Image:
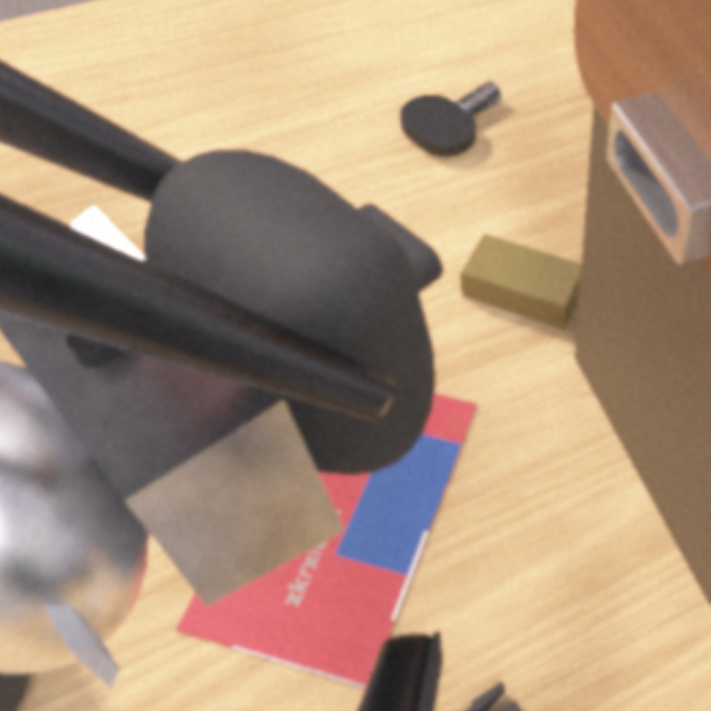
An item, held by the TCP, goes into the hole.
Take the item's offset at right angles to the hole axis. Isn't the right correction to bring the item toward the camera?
Yes

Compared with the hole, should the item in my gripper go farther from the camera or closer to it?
It should go closer to the camera.

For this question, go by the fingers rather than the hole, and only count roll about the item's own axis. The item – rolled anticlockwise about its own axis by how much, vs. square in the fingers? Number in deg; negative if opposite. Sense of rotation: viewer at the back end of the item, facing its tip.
-21

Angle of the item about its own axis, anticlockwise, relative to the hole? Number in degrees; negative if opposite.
+8

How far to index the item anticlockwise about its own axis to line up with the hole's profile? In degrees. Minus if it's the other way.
-8

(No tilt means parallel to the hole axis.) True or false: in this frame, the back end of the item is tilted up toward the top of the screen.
False

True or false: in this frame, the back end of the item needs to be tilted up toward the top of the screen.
True

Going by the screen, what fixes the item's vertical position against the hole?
Bring it lower

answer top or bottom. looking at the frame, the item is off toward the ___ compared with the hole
top

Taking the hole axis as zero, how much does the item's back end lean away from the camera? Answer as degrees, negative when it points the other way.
-13
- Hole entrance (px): (644, 183)
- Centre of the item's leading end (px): (405, 237)
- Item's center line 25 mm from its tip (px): (278, 322)
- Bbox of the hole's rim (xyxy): [614, 130, 678, 238]
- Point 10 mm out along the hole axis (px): (594, 199)
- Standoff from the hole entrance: 42.5 mm
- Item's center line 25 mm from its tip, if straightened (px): (255, 284)
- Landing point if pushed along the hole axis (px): (629, 168)
